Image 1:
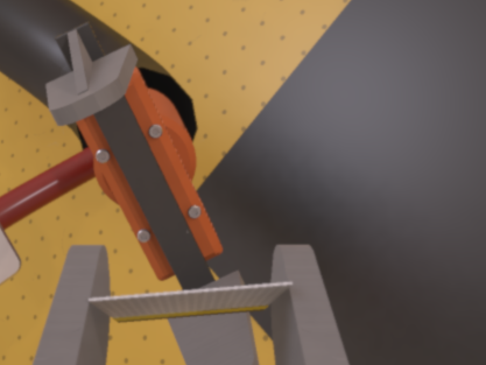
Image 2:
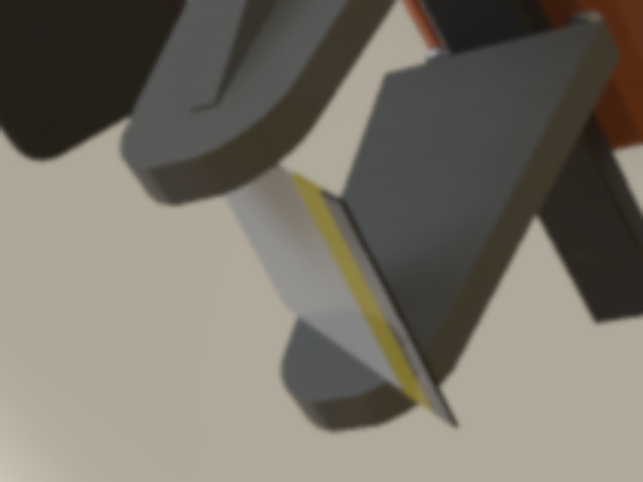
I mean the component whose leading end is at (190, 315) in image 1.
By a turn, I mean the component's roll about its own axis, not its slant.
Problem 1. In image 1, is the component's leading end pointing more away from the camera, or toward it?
Away

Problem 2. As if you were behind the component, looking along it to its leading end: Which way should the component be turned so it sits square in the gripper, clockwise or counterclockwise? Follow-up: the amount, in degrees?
Clockwise, 4.6°

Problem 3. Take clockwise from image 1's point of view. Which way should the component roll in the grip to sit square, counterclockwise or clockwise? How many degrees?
Clockwise, 4.6°
